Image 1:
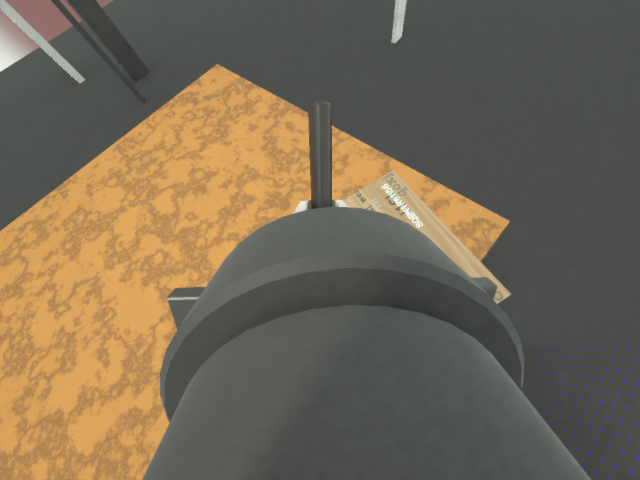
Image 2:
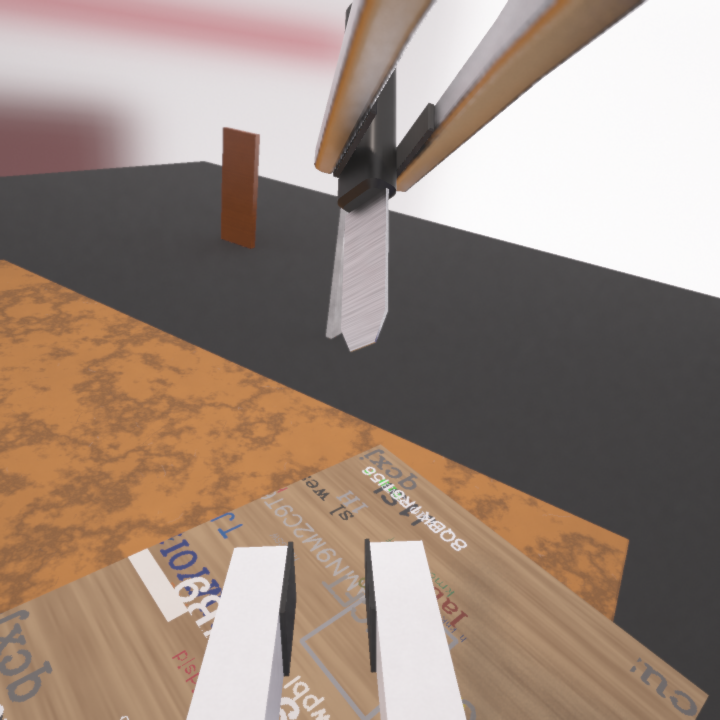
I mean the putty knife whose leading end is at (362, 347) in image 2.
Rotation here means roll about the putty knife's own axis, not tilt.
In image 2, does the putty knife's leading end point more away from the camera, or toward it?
Toward

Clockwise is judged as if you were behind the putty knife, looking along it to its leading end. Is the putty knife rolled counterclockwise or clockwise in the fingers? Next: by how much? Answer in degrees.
19° counterclockwise

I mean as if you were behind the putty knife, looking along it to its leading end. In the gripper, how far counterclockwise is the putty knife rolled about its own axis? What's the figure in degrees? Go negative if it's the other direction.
19
